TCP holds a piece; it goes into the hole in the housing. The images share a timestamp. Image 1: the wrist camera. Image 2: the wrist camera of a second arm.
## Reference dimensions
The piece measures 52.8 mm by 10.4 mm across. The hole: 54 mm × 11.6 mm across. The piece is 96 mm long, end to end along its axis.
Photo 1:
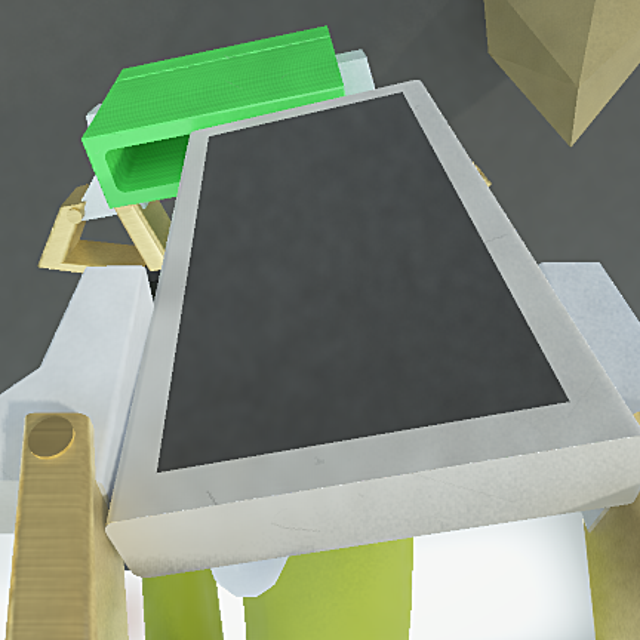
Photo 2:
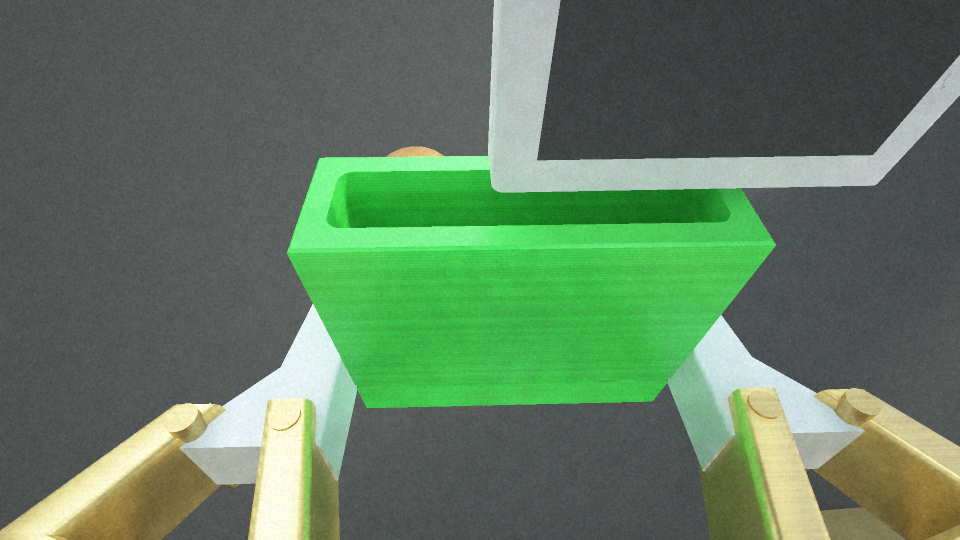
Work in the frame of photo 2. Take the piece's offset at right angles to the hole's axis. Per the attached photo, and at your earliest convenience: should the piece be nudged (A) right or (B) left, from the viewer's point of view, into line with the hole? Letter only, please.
B
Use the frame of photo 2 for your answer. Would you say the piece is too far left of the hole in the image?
No
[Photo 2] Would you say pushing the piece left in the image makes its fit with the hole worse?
No
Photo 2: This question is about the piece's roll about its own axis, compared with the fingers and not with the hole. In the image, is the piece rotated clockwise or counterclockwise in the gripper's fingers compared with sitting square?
counterclockwise
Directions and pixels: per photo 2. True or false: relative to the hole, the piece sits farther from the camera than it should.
True
